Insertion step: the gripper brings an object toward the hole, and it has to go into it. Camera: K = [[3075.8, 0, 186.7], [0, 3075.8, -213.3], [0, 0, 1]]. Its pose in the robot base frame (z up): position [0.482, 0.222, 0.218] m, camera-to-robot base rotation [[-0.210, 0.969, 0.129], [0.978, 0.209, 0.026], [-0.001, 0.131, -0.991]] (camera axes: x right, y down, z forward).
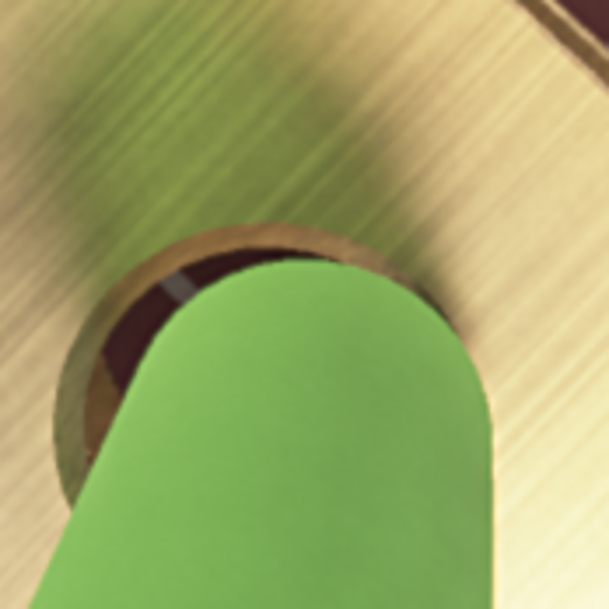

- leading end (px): [308, 443]
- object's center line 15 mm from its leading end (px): [292, 517]
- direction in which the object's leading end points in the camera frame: [0.10, -0.06, 0.99]
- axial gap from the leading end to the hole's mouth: 3 mm
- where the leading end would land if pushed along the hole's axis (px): [306, 424]
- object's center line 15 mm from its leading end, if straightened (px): [319, 538]

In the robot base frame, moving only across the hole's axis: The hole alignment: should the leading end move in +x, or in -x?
+x

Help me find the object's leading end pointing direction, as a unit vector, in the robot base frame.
[0.05, 0.11, -0.99]

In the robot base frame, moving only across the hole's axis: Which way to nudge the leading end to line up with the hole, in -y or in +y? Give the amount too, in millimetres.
2 mm -y

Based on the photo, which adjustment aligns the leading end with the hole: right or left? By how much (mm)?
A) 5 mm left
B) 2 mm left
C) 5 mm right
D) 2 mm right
B

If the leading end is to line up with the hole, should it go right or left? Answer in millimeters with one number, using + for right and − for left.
-2

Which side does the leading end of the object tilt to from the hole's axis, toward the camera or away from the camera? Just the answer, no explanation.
away

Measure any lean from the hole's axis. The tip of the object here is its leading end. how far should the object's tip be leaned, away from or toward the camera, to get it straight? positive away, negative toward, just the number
-4.8°

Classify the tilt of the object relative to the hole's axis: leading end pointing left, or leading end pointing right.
right

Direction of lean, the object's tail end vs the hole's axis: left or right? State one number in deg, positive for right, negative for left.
-5.1

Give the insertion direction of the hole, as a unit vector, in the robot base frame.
[0.00, 0.00, -1.00]
